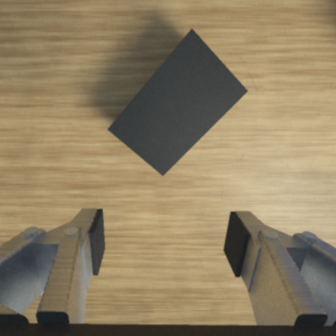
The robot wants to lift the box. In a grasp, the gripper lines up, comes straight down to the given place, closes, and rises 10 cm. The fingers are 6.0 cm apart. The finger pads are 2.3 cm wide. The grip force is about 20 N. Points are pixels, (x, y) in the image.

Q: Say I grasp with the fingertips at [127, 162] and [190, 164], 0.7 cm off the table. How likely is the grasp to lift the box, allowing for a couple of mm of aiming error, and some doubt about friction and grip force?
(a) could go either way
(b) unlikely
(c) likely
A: b
